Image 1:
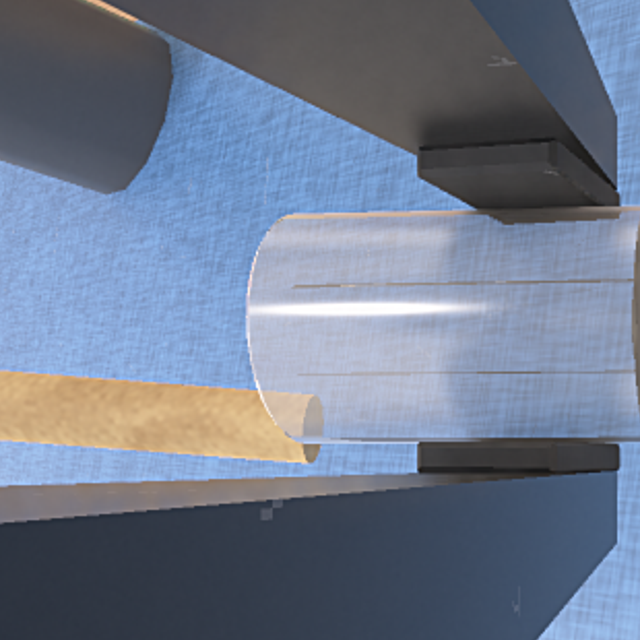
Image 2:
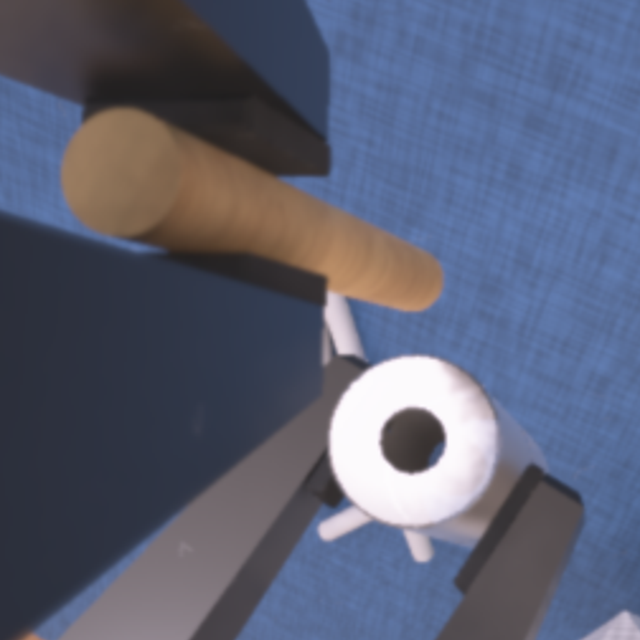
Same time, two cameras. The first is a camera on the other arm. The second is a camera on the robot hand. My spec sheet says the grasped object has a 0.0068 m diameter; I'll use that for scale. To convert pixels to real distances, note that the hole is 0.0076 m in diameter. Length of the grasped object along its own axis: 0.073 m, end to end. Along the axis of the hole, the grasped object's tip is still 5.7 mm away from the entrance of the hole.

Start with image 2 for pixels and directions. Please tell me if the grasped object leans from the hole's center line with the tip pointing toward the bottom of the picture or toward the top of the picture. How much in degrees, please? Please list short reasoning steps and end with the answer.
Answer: Tip at [412, 279]
50 mm back along its center line: [262, 224]
If it were straight, that would be at [270, 112]
The difference has a component of 109.0 px toward the bottom of the picture
At about 13.56 px/mm, that's 109.0 / 13.56 = 8.0 mm
Its tail end leans asin(8.0 / 50) = 9° that way, so its tip points toward the top of the picture
Final answer: Up, 9 deg
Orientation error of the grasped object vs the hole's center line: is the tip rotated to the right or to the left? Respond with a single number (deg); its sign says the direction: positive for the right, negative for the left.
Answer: 1
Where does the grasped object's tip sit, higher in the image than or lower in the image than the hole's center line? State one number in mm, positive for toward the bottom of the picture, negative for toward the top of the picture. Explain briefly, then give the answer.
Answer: Tip at [412, 279], hole at [412, 440]
Gap along the axis ≈ 5.7 mm
Pushed straight in, it lands at [422, 292]
Its miss has a component of 147.9 px toward the top of the picture
Scale that way ≈ 8.9 px/mm
Offset = 147.9 / 8.9 = 16.6 mm
Final answer: -16.6
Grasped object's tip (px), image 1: [313, 429]
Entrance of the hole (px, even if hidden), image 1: [301, 330]
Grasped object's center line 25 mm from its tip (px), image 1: [56, 409]
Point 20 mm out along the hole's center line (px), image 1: [81, 333]
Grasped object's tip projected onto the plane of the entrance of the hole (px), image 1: [368, 429]
